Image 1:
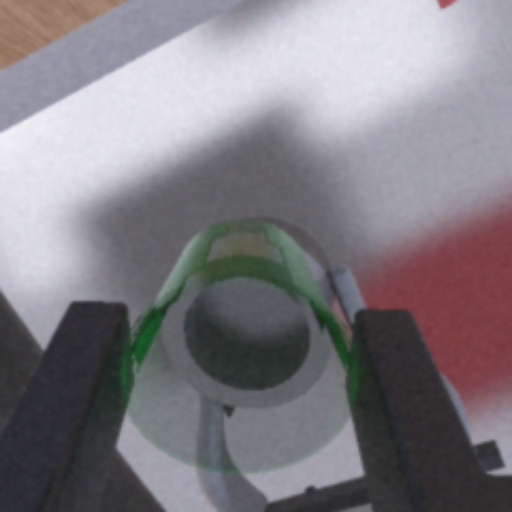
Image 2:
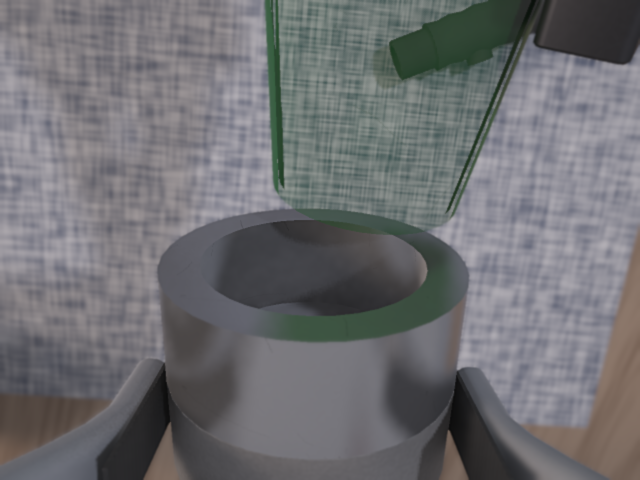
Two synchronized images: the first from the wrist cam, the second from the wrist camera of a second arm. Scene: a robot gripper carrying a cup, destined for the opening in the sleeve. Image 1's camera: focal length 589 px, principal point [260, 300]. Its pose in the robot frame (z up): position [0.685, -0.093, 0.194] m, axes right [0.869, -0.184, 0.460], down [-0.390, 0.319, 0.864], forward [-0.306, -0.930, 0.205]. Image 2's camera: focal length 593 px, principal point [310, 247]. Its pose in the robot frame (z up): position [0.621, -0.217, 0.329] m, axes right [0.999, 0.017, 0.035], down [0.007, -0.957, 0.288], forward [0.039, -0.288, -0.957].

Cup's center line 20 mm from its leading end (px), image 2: [383, 82]
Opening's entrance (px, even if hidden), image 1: [246, 336]
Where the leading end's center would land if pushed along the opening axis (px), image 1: [246, 270]

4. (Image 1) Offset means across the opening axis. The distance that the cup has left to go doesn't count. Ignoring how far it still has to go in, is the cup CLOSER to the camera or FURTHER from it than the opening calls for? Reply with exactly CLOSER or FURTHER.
CLOSER
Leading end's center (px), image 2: [364, 187]
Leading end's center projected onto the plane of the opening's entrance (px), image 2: [362, 221]
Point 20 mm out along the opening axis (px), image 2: [316, 139]

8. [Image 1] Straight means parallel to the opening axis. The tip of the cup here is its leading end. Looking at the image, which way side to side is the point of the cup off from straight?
Left

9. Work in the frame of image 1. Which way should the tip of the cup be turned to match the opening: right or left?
Right
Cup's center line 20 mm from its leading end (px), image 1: [241, 319]
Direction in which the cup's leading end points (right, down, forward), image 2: [-0.11, 0.85, 0.52]
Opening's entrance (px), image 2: [313, 259]

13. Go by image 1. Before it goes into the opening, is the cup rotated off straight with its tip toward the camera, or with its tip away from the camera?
It's rotated with its tip toward the camera.

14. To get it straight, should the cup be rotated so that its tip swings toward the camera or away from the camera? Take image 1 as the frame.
Away from the camera
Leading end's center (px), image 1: [243, 280]

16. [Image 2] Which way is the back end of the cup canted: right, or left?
It's canted right.

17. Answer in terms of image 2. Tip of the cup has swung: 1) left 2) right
1

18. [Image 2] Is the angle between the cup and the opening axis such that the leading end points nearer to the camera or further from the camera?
Further

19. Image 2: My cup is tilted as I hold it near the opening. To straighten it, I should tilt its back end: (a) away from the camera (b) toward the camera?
a
